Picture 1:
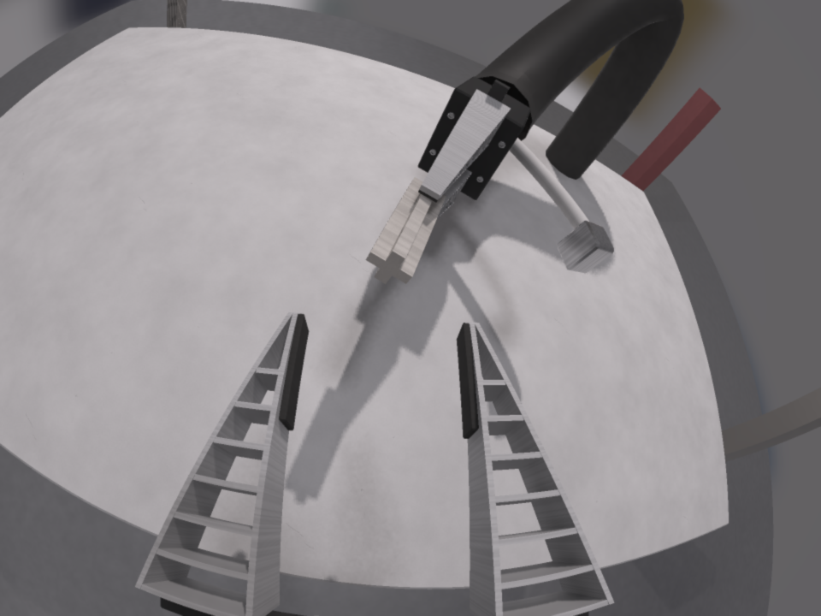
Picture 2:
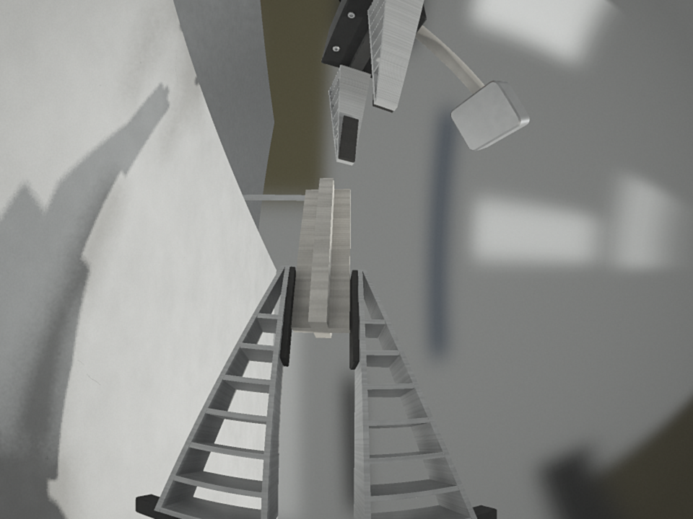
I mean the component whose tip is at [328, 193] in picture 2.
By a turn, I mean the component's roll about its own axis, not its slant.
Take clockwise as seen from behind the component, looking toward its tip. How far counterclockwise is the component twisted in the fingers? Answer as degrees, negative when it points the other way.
7.0

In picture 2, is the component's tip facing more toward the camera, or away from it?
Away
